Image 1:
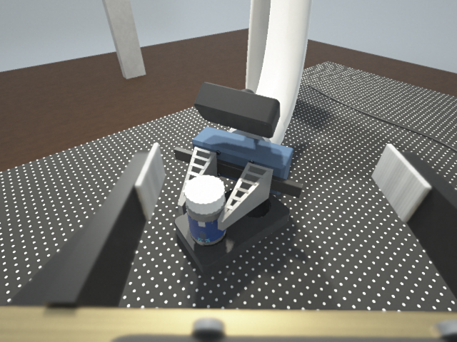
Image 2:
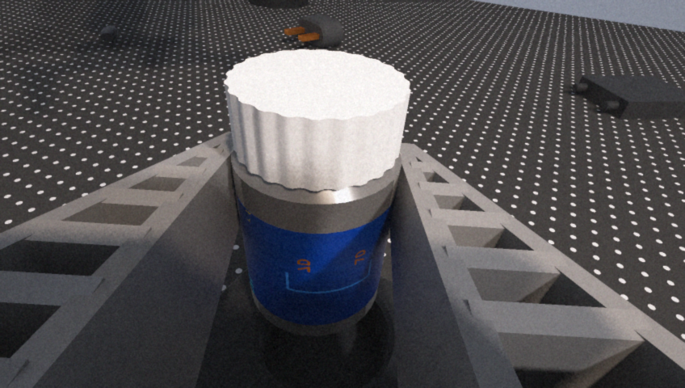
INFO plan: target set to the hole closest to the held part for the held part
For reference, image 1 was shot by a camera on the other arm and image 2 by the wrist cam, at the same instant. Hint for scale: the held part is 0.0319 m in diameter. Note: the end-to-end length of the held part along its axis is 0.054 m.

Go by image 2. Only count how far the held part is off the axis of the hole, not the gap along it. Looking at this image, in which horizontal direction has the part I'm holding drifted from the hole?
To the left.
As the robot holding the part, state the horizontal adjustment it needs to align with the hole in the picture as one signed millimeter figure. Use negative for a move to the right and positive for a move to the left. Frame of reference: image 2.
-3 mm
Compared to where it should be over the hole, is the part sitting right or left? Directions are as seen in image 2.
left
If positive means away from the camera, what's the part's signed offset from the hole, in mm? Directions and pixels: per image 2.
+7 mm
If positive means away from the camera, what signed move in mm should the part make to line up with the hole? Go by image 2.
-7 mm
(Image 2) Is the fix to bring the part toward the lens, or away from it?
Toward the lens, 7 mm.
